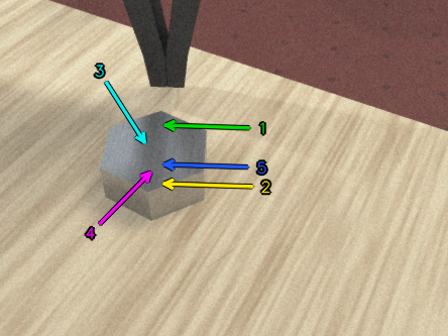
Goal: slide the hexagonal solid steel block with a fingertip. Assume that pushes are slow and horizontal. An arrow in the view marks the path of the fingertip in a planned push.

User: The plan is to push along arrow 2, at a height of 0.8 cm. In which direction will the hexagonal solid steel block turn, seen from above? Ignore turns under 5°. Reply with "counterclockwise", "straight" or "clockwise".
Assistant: clockwise
